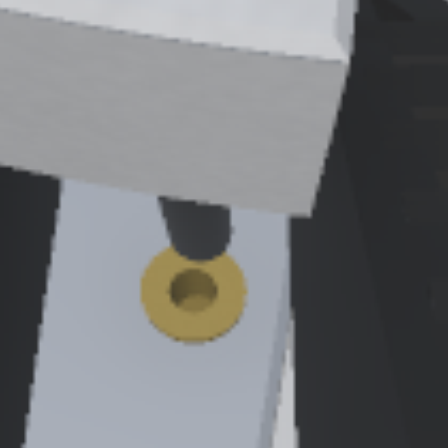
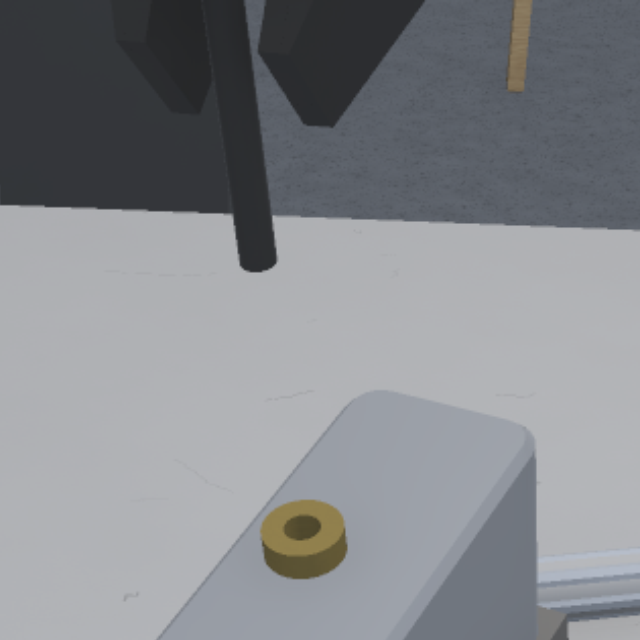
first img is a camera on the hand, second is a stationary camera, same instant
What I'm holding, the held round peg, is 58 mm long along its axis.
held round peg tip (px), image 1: [200, 232]
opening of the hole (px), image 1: [193, 290]
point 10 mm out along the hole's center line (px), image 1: [191, 279]
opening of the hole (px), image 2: [302, 527]
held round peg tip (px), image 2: [258, 260]
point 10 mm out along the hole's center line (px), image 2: [294, 472]
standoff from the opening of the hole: 42.9 mm
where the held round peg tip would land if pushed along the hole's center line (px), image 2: [295, 521]
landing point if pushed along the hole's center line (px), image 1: [205, 298]
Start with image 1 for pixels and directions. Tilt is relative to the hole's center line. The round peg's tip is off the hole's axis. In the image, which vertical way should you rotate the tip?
Up
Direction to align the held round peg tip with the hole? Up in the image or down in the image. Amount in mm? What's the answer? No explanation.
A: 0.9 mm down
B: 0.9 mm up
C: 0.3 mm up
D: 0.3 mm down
B
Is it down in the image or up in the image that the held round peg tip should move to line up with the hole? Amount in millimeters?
up, 0.9 mm
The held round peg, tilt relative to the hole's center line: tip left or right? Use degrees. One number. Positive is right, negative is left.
1.1
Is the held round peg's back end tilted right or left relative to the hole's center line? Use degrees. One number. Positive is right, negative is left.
-1.1
